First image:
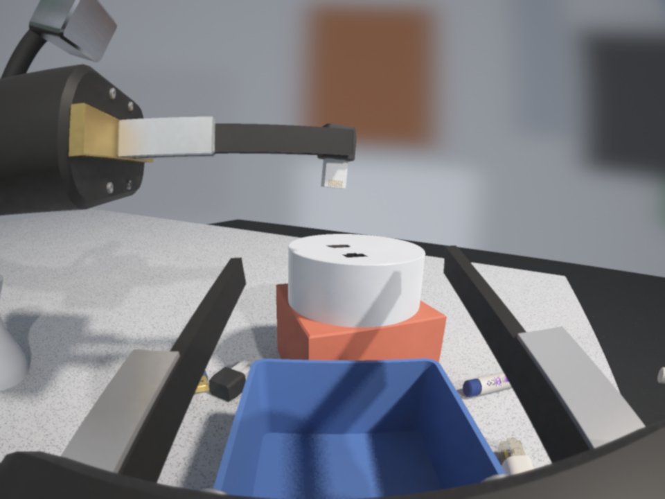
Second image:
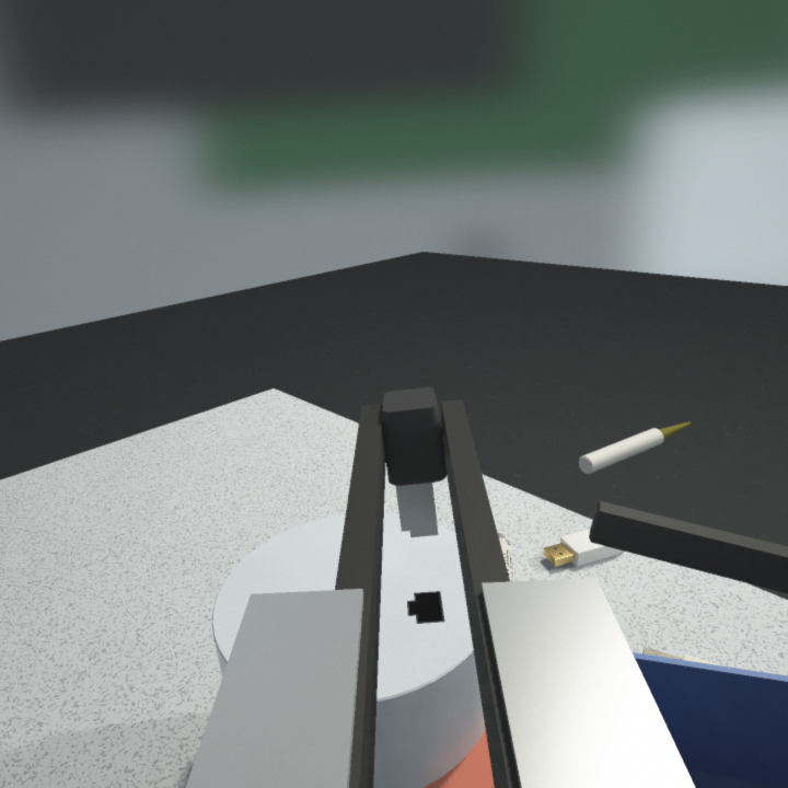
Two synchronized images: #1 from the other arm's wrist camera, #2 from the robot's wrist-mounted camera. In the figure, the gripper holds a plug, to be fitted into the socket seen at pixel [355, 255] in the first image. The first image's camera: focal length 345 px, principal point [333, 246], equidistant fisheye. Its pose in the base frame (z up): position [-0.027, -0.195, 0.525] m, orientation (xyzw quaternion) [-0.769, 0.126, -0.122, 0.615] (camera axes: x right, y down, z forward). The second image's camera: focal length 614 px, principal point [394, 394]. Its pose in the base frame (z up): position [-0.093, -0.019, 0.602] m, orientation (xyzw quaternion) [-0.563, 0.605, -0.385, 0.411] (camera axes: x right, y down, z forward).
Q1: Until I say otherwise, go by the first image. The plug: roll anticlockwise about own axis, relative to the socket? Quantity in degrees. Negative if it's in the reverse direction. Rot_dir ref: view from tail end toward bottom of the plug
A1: -2
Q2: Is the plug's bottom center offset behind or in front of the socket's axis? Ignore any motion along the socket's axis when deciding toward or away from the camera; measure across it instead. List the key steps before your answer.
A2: The first image: bottom at [333, 187], socket at [355, 255]
The second image: bottom at [423, 524], socket at [428, 606]
Let g be the gap along the axis, d the offset away from the first image's camera, and s the offset to the right in the first image
s ≈ -13.2 mm
In the first image it looks 35.0 mm out along the axis: 0.97 g + 0.24 d + 0.01 s = 35.0
In the second image it looks -0.2 mm across the axis (right is positive): -0.94 d + 0.34 s = -0.2
Solving: g = 37.3 mm, d = -4.6 mm
Answer: In front
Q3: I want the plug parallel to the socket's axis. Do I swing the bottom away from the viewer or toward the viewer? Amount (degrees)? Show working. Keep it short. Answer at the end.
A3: If it were straight, the plug would be seen about 87° from end-on
It's seen about 92° from end-on
Its tail end leans 92 - 87 = 5° away from the viewer, so its bottom points toward the viewer
Answer: Away, 5°
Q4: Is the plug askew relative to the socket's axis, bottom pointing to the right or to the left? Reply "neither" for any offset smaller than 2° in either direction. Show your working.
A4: Bottom at [333, 187]
30 mm back along its center line: [338, 132]
If it were straight, that would be at [334, 131]
The difference has a component of 3.1 px to the right
At about 1.9 px/mm, that's 3.1 / 1.9 = 1.6 mm
Its tail end leans asin(1.6 / 30) = 3° that way, so its bottom points to the left
Answer: Left
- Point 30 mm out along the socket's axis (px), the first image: [357, 201]
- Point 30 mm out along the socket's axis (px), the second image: [424, 518]
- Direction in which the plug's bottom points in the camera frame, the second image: [0.12, 0.95, 0.29]
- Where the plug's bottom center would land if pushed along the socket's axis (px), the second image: [429, 642]
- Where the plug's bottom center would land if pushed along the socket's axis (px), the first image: [330, 256]
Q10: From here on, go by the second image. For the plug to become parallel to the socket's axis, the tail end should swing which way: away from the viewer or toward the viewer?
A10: Toward
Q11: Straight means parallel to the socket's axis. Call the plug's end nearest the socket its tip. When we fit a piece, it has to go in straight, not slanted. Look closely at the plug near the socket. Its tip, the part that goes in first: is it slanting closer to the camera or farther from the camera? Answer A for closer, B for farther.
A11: A
